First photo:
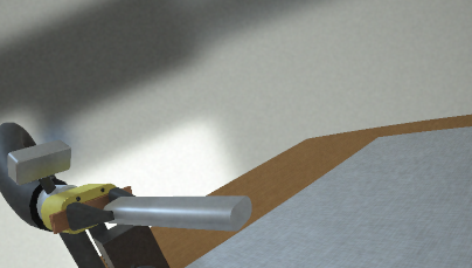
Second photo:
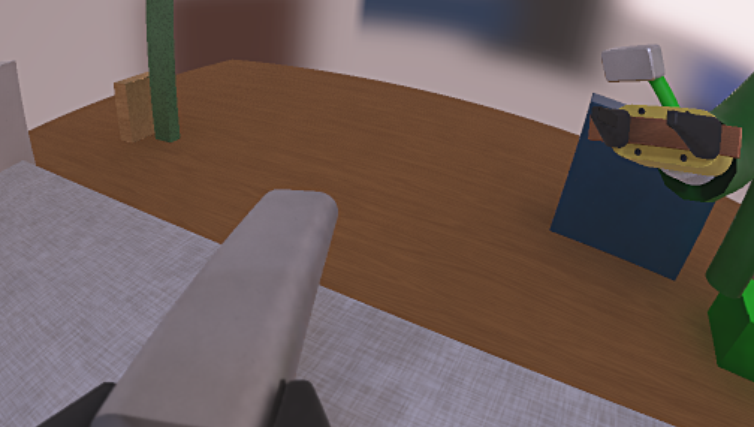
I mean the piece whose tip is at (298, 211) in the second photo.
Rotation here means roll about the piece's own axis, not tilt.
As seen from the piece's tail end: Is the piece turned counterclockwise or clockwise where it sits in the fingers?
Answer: Clockwise

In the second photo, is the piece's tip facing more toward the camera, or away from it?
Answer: Away

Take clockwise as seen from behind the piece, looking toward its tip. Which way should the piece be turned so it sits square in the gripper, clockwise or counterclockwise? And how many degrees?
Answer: Counterclockwise, 9°
